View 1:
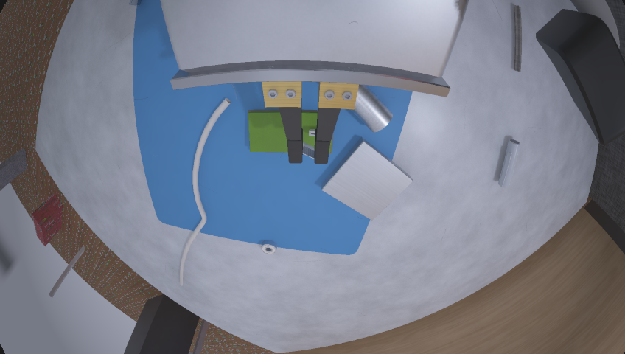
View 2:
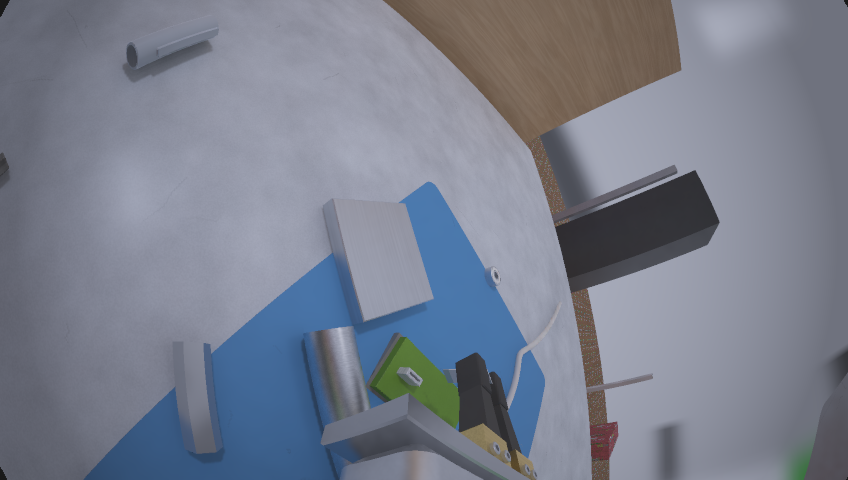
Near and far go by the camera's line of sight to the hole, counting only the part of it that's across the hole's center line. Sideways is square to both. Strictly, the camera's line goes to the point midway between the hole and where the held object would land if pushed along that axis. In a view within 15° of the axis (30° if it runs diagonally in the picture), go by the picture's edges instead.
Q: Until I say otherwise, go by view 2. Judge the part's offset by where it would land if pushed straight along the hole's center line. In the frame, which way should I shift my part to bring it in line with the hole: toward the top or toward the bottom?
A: bottom

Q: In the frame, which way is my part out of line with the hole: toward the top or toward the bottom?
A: top

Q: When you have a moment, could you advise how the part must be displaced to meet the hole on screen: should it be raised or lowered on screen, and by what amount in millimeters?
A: Lowered, 2.0 mm

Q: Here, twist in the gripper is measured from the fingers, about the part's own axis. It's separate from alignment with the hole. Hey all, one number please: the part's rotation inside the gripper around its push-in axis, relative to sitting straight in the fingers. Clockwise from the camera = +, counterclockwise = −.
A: 24°

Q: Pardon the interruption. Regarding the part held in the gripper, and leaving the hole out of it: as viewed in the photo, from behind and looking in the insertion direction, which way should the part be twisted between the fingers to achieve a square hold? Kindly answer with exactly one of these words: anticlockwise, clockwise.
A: anticlockwise

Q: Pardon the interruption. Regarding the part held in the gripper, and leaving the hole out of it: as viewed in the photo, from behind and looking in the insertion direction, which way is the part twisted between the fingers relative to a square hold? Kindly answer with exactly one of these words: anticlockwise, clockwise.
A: clockwise

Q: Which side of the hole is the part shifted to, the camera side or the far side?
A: The far side, 7.7 mm.

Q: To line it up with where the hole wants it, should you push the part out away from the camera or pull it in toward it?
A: Pull in

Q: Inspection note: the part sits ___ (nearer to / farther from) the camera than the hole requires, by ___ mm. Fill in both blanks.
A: Farther from, 7.7 mm

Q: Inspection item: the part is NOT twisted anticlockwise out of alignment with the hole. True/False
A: True

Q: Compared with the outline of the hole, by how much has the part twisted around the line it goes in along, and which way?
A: Clockwise, 24°.
